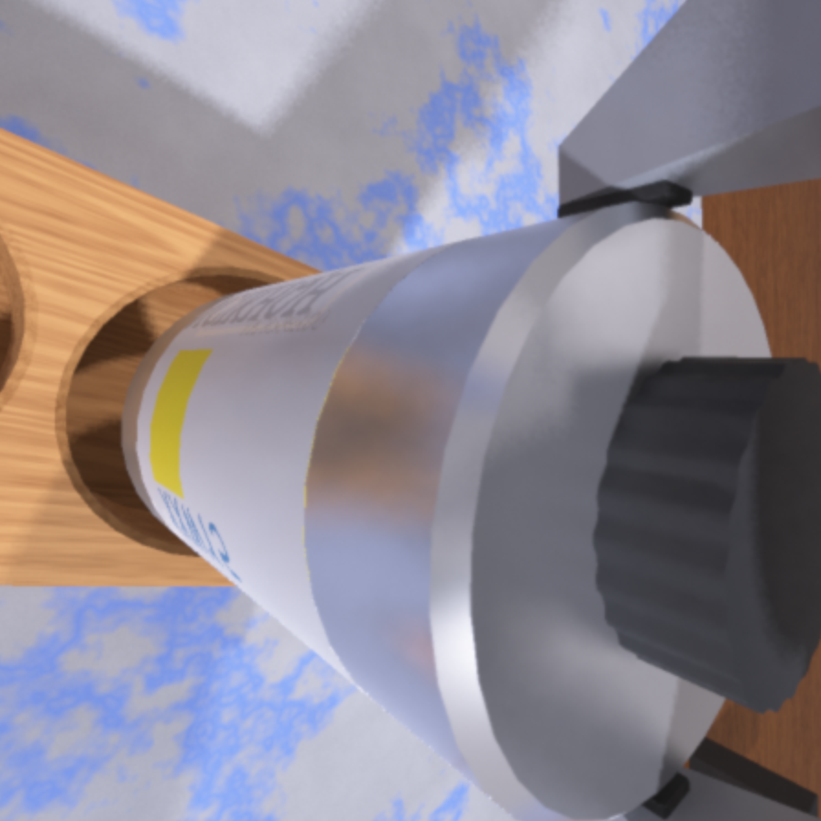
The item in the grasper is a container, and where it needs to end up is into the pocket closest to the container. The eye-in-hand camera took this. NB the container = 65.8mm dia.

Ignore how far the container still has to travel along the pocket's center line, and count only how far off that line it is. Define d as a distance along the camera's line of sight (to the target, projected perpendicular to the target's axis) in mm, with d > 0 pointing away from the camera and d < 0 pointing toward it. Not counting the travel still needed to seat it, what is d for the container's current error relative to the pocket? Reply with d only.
2.3

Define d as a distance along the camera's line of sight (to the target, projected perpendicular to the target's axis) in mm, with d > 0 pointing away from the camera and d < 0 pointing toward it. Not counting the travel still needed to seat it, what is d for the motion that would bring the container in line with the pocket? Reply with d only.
-2.3

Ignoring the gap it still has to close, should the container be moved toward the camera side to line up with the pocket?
Yes
